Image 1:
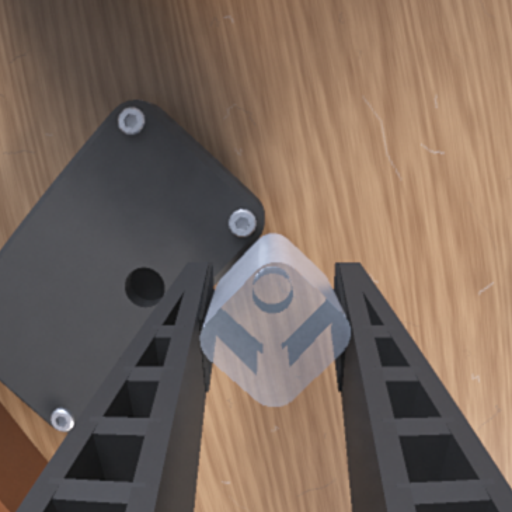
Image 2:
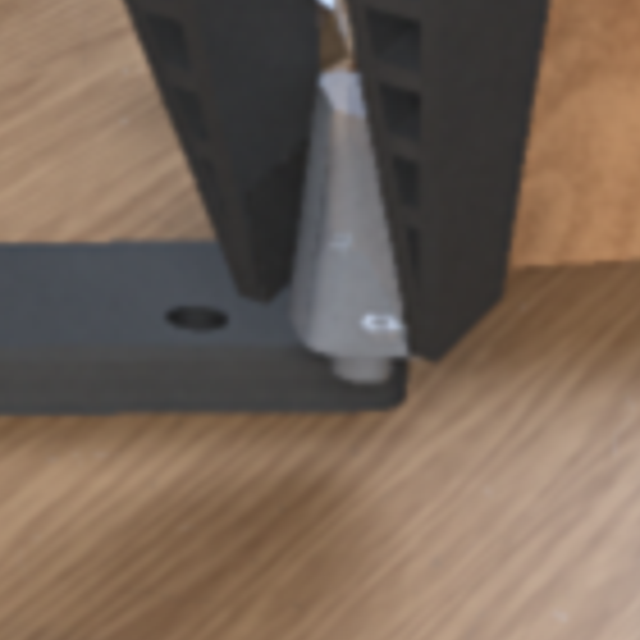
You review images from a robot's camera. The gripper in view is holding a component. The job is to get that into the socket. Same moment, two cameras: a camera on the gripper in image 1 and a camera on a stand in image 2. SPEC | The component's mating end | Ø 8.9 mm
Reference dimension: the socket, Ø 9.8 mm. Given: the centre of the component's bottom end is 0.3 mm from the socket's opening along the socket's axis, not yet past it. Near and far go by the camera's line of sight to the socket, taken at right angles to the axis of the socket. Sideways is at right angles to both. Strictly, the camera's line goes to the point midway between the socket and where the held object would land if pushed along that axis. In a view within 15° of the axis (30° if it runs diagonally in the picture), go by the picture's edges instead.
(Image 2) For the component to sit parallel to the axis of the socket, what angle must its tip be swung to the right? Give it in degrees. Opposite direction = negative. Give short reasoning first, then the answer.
Tip at (360, 371)
20 mm back along its center line: (376, 244)
If it were straight, that would be at (371, 245)
The difference has a component of 5.3 px to the right
At about 6.84 px/mm, that's 5.3 / 6.84 = 0.8 mm
Its rear end leans asin(0.8 / 20) = 2° that way, so its tip points to the left
So: 2

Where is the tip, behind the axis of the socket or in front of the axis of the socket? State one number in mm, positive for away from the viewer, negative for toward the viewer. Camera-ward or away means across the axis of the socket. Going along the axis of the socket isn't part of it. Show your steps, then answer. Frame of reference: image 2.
Image 2: tip at (360, 371), socket at (197, 318)
Image 1: tip at (272, 284), socket at (144, 287)
Let g be the gap along the axis, d the offset away from image 2's camera, and s the offset to the right in image 2
s ≈ 25.1 mm
In image 2 it looks -6.2 mm out along the axis: 0.92 g + 0.38 d - 0.01 s = -6.2
In image 1 it looks 22.0 mm across the axis (right is positive): -0.97 d + 0.25 s = 22.0
Solving: g = 0.2 mm, d = -16.2 mm
So: -16.2

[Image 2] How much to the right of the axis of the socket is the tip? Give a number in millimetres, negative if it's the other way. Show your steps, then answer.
Tip at (360, 371), socket at (197, 318)
Gap along the axis ≈ 0.3 mm
Pushed straight in, it lands at (359, 373)
Its miss has a component of 166.4 px to the right
Scale that way ≈ 6.63 px/mm
Offset = 166.4 / 6.63 = 25.1 mm
So: 25.1

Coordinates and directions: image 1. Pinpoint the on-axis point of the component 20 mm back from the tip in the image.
(273, 305)

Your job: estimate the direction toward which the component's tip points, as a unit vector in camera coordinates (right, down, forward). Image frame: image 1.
[-0.02, -0.23, 0.97]

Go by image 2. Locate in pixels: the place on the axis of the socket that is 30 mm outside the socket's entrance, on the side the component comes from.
(210, 131)

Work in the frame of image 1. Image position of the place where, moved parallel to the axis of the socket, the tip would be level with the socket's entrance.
(272, 284)

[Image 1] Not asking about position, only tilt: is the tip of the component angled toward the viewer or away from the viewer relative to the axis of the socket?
away

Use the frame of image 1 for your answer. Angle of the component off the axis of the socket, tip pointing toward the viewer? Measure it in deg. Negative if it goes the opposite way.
-2
